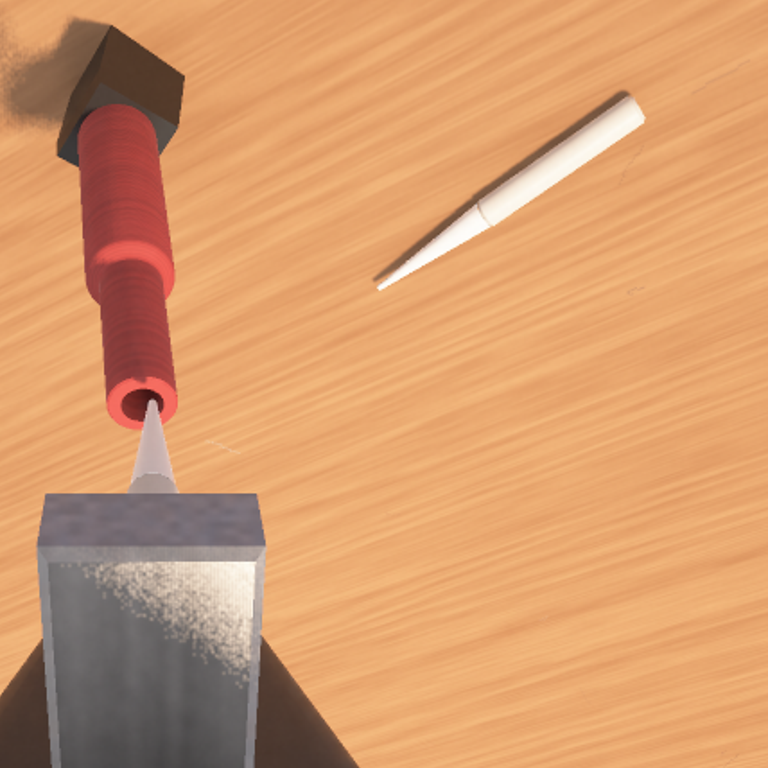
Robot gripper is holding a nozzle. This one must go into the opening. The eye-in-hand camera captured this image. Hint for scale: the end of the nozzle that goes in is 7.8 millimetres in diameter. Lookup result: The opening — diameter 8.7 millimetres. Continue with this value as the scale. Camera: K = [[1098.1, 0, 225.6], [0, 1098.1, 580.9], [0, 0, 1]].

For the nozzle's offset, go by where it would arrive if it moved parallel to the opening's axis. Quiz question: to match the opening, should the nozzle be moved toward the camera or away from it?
Away from it

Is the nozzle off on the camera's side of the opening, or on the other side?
the camera's side

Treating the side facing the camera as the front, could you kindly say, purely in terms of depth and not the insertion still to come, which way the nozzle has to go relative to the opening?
Toward the back

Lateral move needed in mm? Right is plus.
-2 mm

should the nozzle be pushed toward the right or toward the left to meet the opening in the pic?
toward the left

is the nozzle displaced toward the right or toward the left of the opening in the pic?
toward the right

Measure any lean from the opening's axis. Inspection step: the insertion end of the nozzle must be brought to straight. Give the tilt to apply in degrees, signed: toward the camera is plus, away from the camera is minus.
20°

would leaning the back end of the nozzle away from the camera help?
yes

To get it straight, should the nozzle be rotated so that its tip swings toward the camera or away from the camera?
Toward the camera

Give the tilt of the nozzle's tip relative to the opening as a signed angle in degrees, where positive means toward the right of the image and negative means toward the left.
+2°

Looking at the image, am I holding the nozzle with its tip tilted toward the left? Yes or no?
No
